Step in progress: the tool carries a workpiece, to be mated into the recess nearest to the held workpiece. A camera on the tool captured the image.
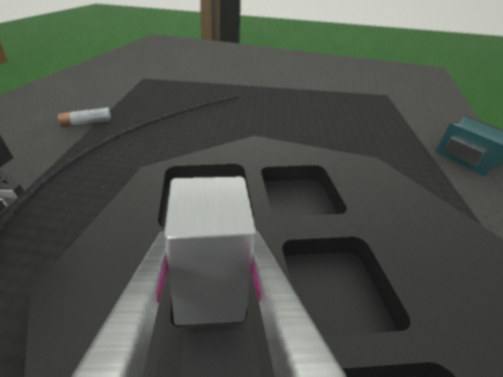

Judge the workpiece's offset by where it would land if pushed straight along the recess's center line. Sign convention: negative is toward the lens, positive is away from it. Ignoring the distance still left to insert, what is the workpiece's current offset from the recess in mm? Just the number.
-8

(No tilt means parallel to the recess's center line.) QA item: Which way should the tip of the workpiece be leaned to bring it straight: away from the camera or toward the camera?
The tip should be leaned 2° away from the camera.

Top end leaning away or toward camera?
away

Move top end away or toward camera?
toward

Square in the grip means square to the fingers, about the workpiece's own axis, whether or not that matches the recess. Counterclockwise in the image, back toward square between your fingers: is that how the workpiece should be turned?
No

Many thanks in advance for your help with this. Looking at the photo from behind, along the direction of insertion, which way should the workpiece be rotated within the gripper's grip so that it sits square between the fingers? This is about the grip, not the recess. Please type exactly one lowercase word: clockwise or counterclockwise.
clockwise

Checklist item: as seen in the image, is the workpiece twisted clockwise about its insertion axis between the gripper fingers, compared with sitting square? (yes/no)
No
